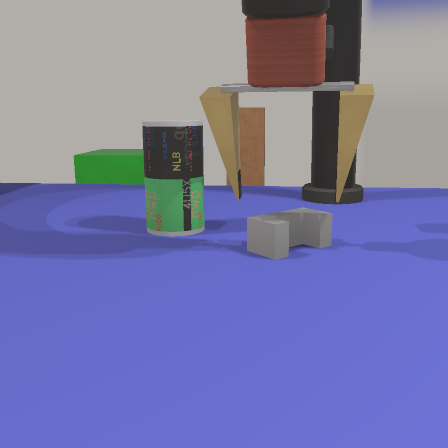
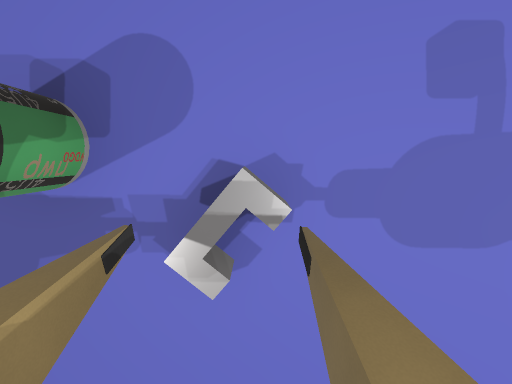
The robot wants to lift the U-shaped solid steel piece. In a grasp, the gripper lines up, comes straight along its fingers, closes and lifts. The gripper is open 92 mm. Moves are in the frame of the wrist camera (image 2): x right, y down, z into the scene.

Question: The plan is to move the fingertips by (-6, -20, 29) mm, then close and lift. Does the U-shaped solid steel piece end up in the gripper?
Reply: No
